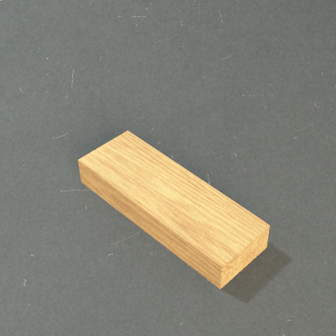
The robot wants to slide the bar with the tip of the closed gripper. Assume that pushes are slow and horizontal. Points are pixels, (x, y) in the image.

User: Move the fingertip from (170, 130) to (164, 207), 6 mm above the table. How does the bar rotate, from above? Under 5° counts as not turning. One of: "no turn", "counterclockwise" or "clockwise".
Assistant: counterclockwise
